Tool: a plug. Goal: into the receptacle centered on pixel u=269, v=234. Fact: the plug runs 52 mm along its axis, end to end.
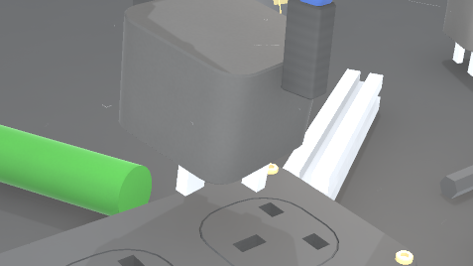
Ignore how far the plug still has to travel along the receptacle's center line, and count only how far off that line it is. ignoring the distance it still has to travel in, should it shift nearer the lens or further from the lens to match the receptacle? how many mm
nearer the lens, 15 mm
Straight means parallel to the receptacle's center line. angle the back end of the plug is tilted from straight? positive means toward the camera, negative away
+5°
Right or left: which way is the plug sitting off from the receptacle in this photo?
left
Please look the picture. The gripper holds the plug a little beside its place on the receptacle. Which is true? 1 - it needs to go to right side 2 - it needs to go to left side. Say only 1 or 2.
1
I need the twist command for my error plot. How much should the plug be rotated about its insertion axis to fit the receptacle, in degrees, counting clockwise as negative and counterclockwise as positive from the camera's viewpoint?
-13°
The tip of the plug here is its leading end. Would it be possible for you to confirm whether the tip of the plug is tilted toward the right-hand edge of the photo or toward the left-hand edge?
It is tilted toward the left-hand edge.
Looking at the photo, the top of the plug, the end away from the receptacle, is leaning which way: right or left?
right
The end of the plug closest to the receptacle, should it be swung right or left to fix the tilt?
It should be swung right.
